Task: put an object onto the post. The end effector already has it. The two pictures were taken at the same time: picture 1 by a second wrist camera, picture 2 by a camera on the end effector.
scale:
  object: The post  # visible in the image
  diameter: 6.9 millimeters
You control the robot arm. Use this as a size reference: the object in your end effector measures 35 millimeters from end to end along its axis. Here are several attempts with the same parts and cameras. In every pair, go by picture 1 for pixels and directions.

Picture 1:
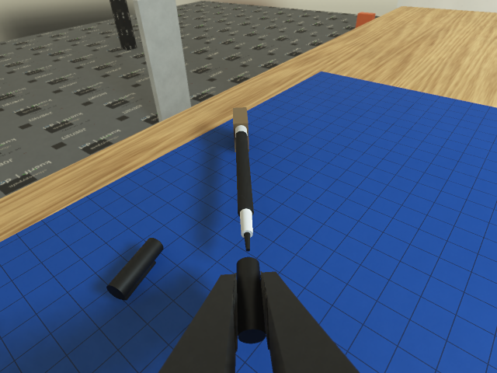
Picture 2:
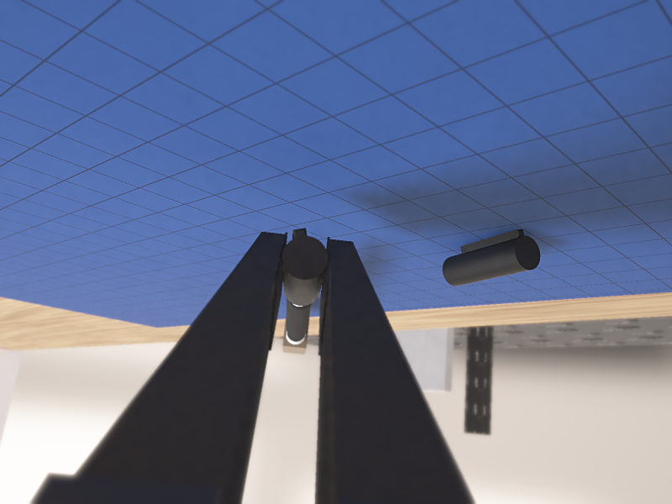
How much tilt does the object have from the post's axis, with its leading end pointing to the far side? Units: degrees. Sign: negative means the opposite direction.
0
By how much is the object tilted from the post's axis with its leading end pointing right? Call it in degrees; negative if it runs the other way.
0
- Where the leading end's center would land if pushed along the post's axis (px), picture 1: [246, 242]

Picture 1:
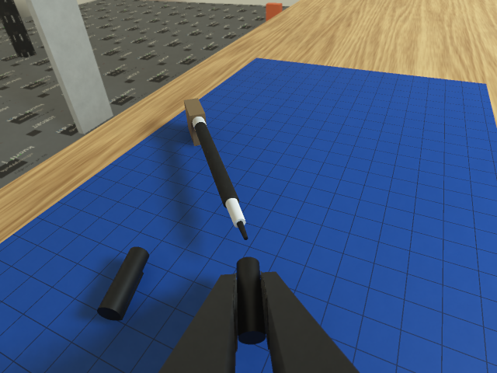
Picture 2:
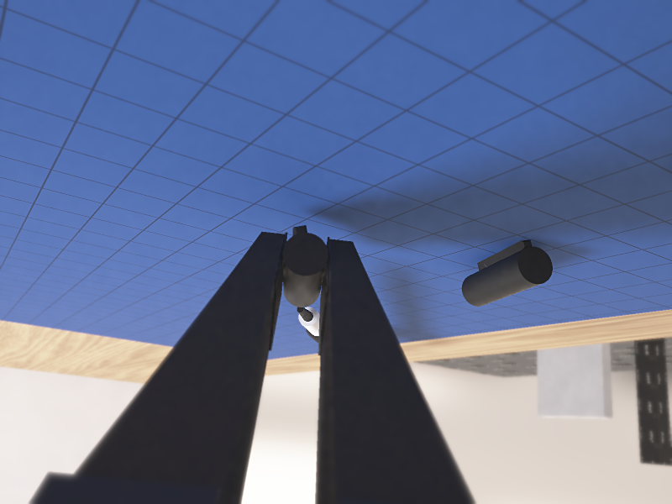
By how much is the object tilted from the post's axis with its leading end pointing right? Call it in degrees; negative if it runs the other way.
14
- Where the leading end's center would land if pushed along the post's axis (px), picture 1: [240, 244]

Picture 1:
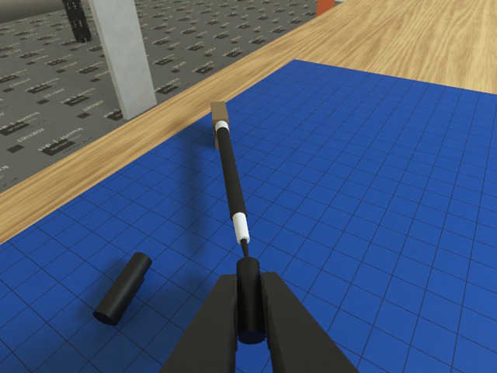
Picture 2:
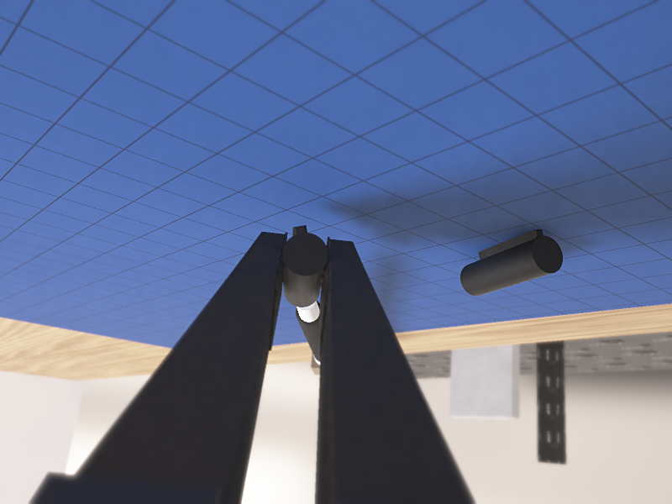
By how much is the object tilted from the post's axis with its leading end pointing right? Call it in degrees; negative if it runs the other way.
6
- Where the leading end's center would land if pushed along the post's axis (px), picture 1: [246, 258]

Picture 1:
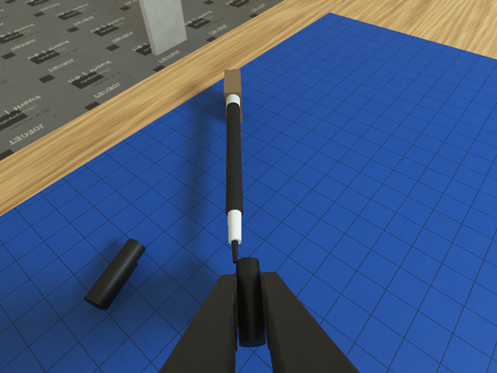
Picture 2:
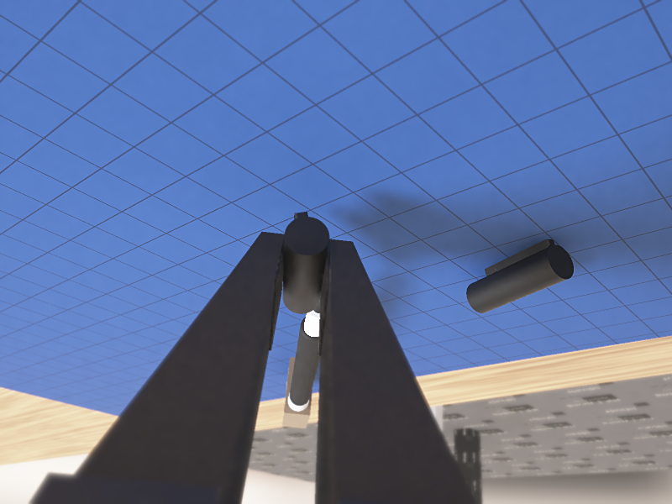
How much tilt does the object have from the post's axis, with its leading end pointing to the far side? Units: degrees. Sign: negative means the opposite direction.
-2
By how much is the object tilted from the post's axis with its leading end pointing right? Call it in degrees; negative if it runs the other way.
-1
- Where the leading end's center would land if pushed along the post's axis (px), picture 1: [247, 259]

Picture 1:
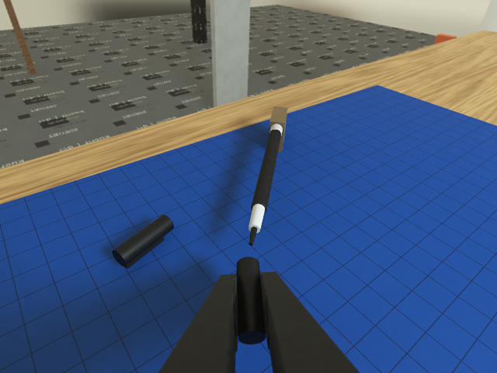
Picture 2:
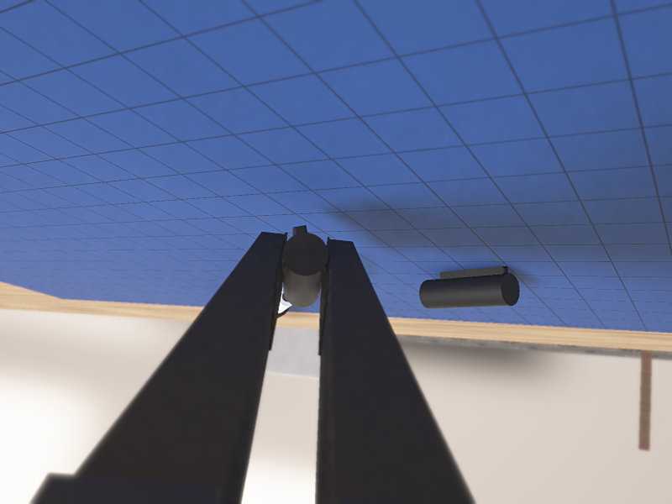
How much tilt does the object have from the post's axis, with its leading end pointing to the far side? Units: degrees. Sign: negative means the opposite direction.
-1
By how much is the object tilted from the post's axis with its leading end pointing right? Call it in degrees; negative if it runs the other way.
-13
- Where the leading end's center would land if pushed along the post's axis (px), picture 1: [252, 242]
